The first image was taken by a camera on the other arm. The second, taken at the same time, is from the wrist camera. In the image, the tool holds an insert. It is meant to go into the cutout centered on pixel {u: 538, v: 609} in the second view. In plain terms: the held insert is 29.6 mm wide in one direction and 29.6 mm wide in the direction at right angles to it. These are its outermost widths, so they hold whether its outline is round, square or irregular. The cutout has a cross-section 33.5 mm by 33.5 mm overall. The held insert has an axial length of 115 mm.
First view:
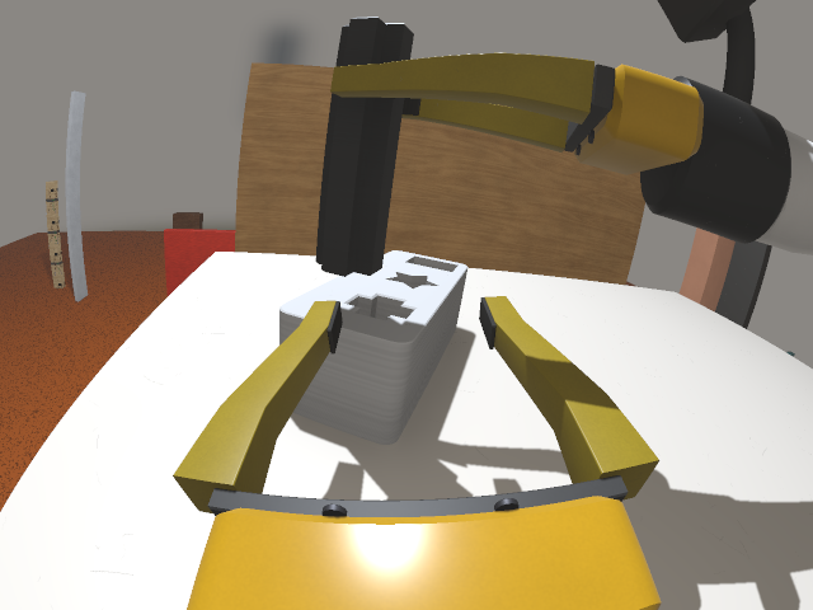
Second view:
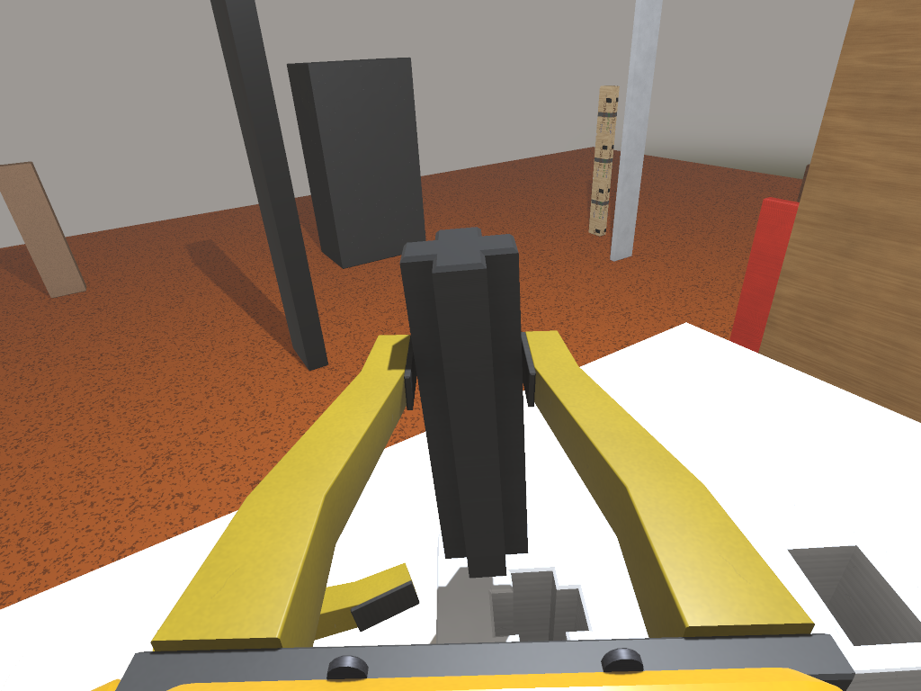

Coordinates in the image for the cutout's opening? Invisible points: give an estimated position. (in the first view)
[380, 305]
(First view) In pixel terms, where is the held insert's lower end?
[348, 267]
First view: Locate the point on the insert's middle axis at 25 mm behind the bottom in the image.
[353, 215]
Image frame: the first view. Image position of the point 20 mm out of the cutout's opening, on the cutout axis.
[385, 269]
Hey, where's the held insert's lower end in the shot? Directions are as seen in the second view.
[485, 543]
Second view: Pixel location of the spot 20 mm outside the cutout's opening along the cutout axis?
[540, 574]
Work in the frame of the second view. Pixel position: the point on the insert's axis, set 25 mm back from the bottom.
[481, 494]
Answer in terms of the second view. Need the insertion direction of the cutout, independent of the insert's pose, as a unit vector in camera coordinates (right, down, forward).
[0.05, 0.87, 0.49]
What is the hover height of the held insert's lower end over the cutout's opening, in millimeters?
22.5
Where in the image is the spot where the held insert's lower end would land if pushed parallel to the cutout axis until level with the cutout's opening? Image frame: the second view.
[487, 582]
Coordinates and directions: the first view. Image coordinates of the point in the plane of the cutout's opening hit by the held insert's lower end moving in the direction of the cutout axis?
[344, 310]
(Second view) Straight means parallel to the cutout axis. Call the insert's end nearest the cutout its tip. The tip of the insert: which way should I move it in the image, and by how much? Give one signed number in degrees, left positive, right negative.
2°
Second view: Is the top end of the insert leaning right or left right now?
Left
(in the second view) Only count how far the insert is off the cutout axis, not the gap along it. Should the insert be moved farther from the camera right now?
No
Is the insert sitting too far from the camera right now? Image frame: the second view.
Yes
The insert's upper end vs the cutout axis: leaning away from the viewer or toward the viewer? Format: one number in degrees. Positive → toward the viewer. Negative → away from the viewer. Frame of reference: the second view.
1
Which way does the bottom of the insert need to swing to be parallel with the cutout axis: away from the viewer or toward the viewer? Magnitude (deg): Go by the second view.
1° toward
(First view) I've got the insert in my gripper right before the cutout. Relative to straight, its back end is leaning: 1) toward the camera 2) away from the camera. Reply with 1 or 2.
1
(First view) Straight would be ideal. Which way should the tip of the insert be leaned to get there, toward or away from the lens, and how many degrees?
Toward the lens, 2°
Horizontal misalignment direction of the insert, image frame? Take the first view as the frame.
left
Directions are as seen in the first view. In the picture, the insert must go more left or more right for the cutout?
More right
